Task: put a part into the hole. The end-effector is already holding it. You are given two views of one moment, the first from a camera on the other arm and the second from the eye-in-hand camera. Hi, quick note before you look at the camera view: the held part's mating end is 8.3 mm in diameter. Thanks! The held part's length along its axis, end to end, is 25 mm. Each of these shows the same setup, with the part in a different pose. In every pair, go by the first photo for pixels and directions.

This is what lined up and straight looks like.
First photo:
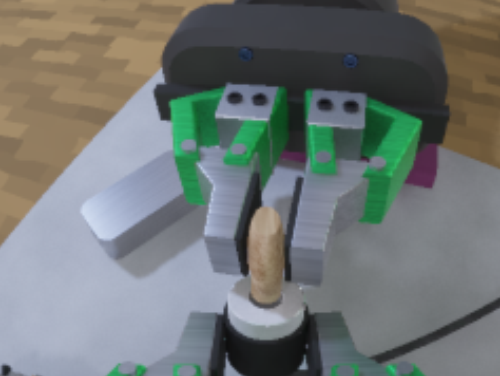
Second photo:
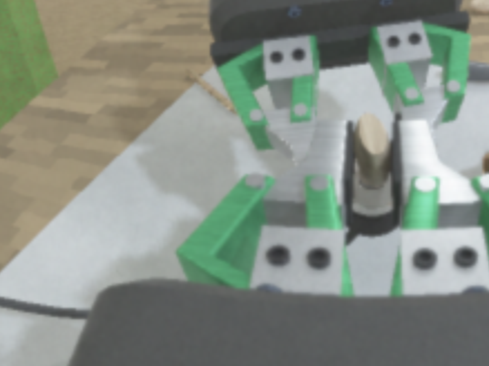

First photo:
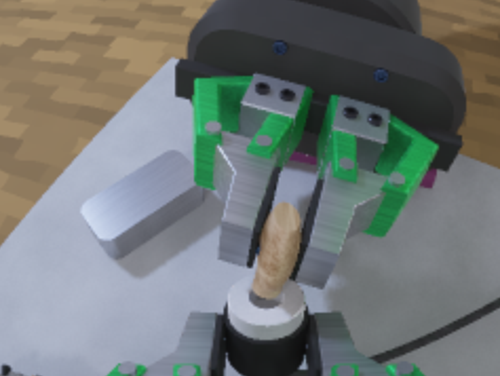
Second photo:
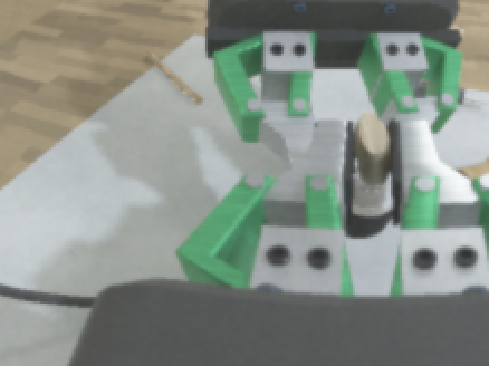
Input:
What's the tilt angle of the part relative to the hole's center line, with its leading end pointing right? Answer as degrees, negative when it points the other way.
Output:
-12
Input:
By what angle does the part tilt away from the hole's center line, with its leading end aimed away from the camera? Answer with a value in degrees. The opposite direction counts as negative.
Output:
0
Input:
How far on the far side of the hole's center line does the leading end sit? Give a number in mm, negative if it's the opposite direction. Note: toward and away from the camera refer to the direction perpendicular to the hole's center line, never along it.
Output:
0
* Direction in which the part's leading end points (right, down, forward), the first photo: [-0.21, 0.86, 0.47]

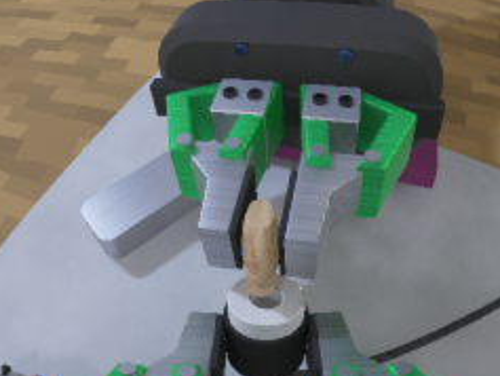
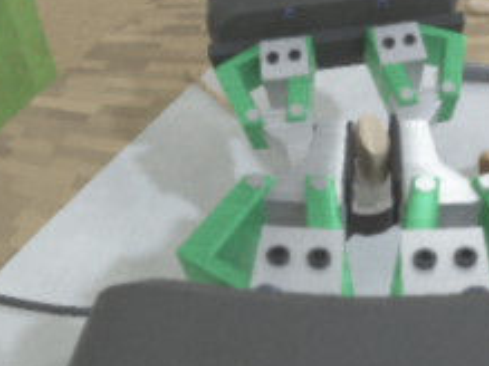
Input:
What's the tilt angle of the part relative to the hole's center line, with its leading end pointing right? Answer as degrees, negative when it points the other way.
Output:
0
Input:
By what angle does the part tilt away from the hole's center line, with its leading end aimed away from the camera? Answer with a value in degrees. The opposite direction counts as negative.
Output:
0
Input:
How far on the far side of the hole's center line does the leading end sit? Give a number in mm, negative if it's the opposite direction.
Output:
1
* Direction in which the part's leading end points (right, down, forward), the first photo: [0.00, 0.88, 0.47]

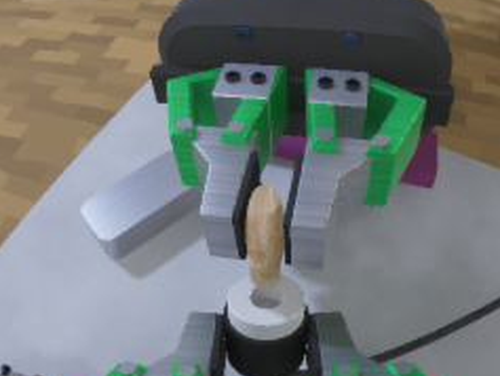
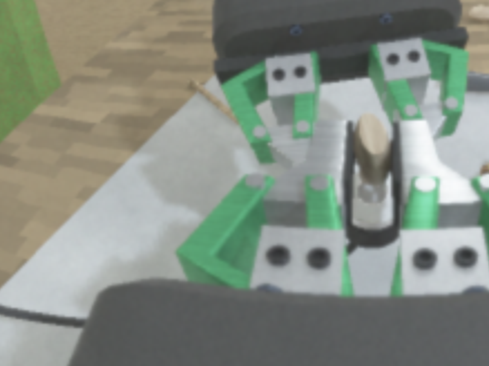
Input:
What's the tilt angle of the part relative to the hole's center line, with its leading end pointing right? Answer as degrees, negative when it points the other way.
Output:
0
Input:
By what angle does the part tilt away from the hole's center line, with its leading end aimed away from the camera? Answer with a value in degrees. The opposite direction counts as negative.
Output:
0
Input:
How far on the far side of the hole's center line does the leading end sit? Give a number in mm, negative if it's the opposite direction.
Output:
-2
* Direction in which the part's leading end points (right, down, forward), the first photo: [0.00, 0.88, 0.47]

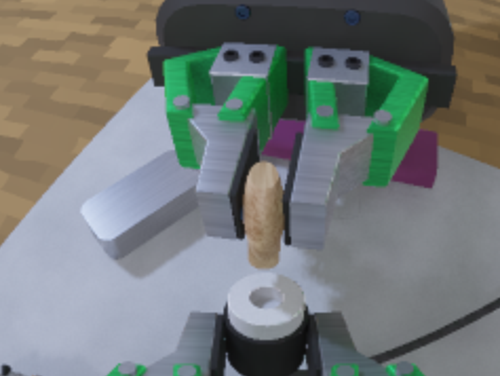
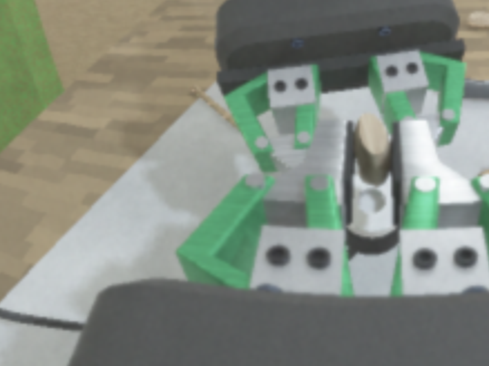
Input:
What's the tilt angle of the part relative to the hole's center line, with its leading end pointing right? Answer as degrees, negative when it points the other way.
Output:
0
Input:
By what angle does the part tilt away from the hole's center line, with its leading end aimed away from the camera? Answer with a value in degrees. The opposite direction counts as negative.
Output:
0
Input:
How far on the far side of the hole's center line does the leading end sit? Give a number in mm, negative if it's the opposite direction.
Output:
-2
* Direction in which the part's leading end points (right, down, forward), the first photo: [0.00, 0.88, 0.47]
